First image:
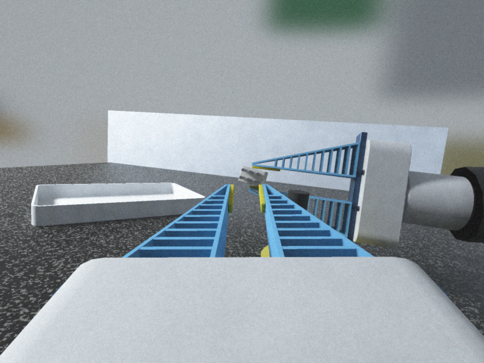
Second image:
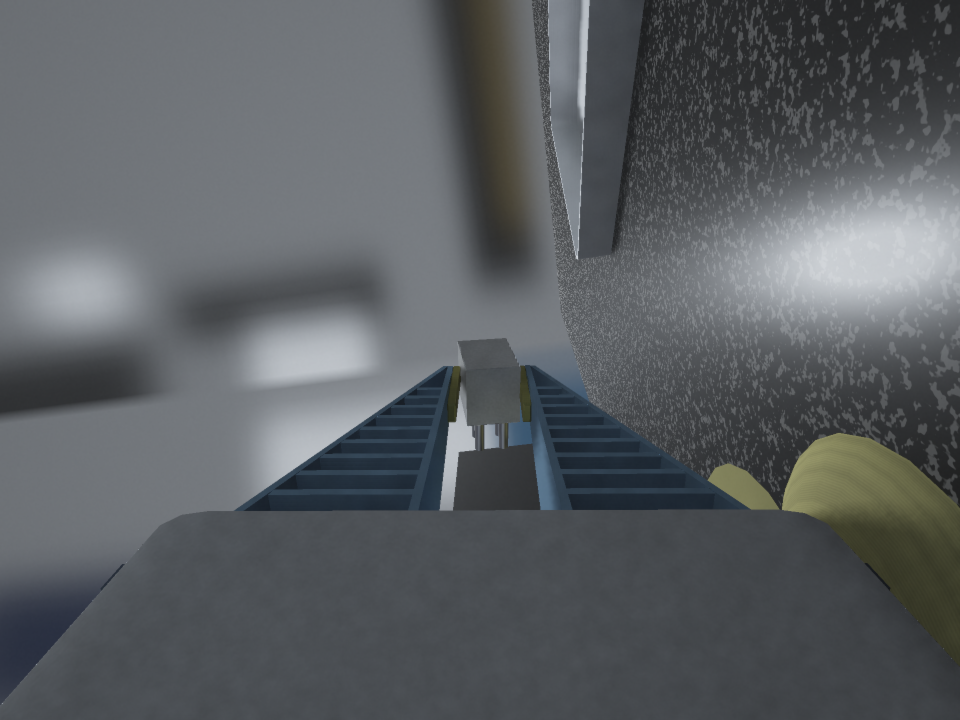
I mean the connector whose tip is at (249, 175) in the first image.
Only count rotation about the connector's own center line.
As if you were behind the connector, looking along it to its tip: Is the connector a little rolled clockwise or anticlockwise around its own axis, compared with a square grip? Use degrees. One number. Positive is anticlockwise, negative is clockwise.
8

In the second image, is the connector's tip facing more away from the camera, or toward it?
Away

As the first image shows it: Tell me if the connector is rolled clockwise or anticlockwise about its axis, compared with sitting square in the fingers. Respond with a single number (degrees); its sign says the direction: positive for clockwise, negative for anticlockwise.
8

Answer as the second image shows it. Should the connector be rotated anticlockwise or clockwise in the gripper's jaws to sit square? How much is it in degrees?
Clockwise, 8 deg

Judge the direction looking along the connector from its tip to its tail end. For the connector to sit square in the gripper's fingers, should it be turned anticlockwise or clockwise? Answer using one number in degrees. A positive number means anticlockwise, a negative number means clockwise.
8
